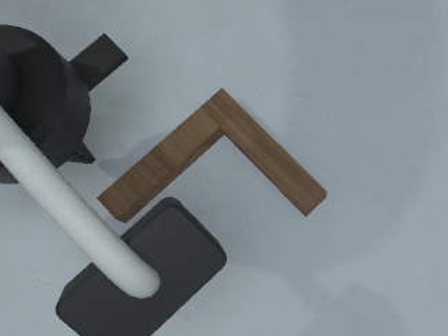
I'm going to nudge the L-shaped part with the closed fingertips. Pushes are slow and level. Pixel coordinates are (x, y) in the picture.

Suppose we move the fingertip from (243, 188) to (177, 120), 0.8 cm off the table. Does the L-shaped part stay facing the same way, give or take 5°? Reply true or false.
true
